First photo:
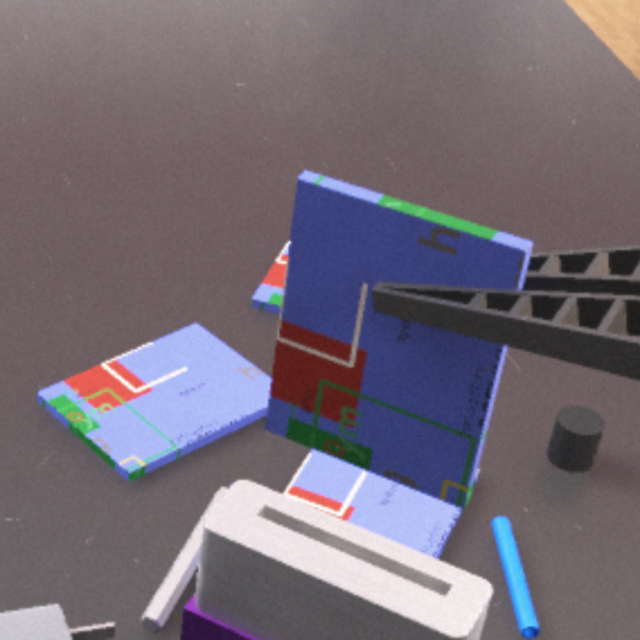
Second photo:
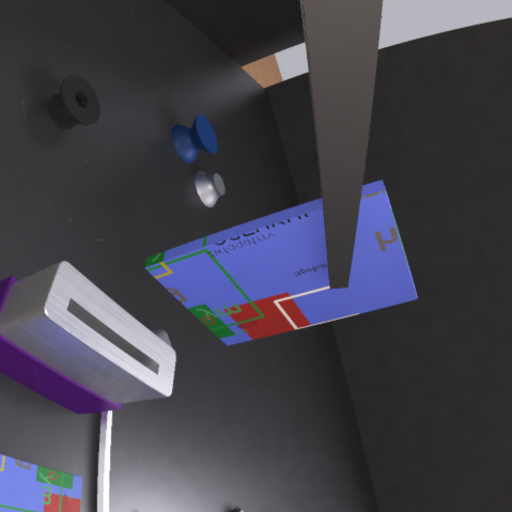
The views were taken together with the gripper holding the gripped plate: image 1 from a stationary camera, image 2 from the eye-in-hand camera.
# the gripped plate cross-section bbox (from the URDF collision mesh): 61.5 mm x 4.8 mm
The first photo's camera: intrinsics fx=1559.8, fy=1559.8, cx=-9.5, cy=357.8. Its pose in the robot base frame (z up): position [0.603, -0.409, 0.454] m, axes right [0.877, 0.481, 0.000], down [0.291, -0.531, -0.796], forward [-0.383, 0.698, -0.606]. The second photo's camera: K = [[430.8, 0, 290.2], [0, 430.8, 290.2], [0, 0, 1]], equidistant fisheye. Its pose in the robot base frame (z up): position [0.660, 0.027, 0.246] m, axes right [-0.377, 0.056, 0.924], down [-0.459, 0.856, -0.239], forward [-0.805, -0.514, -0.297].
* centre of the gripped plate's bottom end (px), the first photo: [364, 464]
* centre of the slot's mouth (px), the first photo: [352, 549]
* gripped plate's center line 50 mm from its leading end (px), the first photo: [390, 326]
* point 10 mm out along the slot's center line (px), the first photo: [356, 525]
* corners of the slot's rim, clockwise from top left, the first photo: [264, 504], [453, 584], [445, 596], [256, 515]
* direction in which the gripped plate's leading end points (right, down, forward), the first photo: [0.01, 0.79, 0.61]
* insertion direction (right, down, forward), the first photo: [0.00, 0.80, 0.61]
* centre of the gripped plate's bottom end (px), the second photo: [190, 306]
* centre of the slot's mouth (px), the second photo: [117, 340]
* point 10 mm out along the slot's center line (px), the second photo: [133, 336]
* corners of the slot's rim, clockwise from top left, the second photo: [70, 297], [159, 364], [157, 375], [66, 310]
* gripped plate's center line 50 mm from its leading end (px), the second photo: [304, 274]
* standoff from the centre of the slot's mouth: 40.1 mm
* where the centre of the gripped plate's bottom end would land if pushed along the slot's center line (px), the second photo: [119, 326]
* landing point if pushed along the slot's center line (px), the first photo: [345, 563]
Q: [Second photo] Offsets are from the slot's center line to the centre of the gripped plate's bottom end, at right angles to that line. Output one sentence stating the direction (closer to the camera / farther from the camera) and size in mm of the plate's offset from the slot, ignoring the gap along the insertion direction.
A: The plate is 3.7 mm farther from the camera.
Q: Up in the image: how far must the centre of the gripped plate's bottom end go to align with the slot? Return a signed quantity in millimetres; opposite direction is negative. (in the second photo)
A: -6.0
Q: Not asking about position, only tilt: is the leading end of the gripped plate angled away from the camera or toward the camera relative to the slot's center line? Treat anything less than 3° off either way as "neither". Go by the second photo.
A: neither
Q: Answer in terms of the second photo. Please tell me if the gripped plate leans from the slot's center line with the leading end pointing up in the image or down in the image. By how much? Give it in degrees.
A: down, 1°
